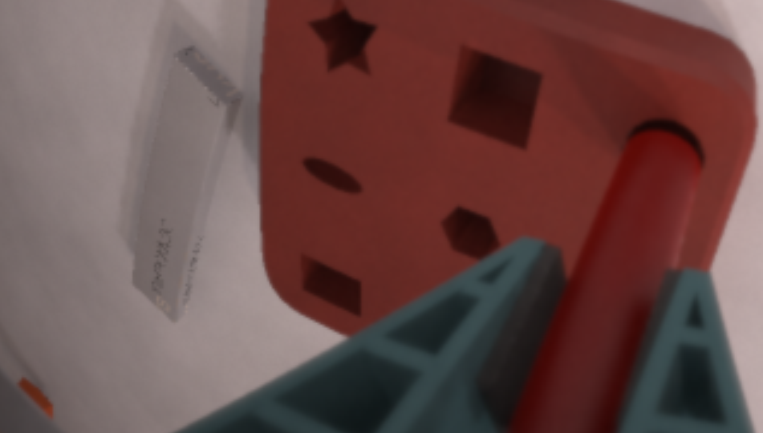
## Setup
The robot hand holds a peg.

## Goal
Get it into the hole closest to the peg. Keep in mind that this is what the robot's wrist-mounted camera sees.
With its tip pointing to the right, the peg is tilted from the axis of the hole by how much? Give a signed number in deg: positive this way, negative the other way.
3
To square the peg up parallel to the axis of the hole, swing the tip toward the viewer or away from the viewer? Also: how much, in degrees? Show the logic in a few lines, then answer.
If it were straight, the peg would be seen about 29° from end-on
It's seen about 39° from end-on
Its tail end leans 39 - 29 = 10° away from the viewer, so its tip points toward the viewer
So: Away, 10°
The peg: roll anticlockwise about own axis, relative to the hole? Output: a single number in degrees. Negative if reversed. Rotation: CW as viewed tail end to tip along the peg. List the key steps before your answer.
Across its tip, its midline runs from [622, 158] to [700, 168]
Matched to the hole, that would run from [623, 150] to [699, 176]
So it's rolled about 14° anticlockwise
So: 14
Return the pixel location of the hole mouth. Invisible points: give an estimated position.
[663, 155]
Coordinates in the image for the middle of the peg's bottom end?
[661, 163]
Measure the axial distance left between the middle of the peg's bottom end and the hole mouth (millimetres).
2.4 mm
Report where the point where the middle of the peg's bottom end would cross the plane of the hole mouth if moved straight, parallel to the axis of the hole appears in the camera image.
[663, 156]
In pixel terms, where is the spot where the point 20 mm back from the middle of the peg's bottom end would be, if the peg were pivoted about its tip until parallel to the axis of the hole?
[642, 240]
